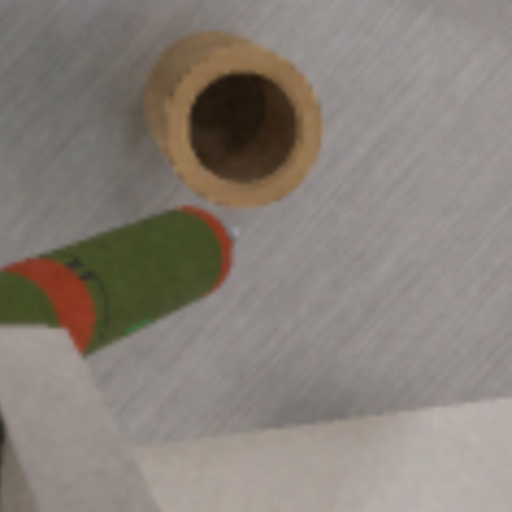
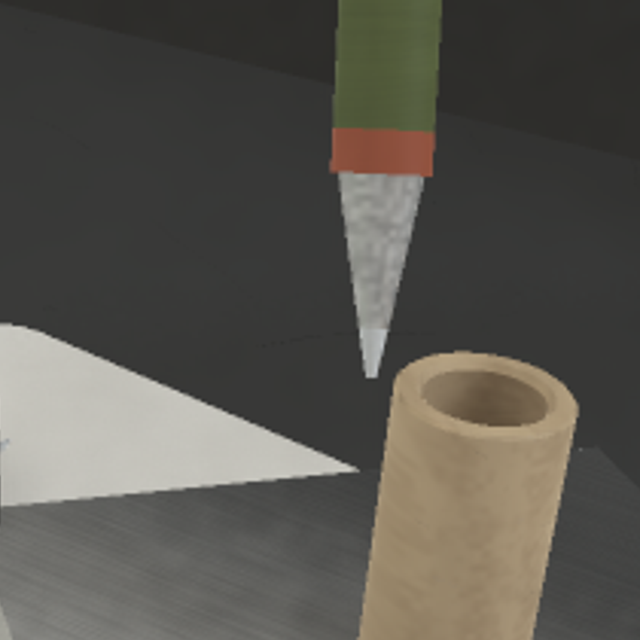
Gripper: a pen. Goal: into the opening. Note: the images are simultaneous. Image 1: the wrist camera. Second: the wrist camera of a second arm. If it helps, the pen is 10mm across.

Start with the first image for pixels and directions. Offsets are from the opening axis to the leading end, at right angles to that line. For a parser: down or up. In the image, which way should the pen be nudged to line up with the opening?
up
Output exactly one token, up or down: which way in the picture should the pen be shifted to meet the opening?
up
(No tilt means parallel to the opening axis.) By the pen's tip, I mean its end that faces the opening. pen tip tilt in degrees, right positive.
20.3
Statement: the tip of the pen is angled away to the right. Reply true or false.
true
